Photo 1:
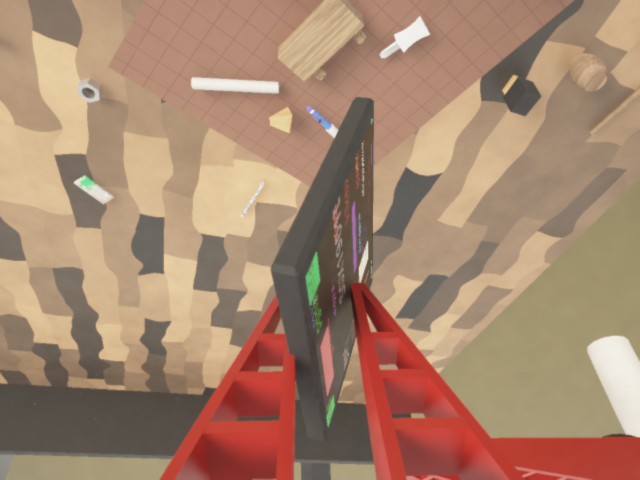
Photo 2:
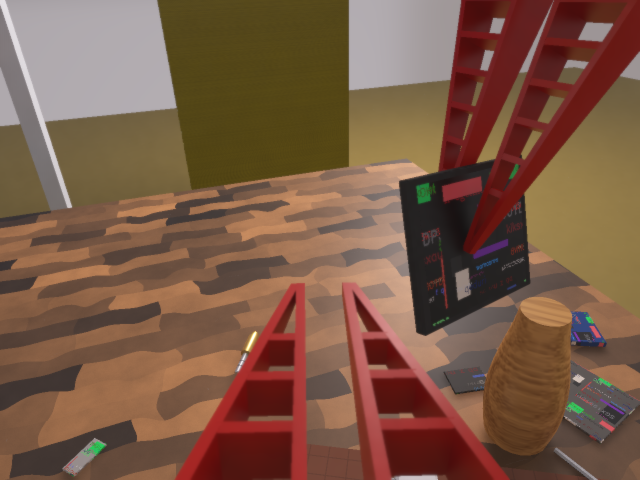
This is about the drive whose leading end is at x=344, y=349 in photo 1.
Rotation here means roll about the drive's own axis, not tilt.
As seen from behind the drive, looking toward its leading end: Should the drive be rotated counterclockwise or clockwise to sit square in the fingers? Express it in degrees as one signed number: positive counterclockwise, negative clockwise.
+19

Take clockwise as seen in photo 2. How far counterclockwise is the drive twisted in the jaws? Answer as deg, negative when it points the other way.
+19

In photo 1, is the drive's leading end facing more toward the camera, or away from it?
Away
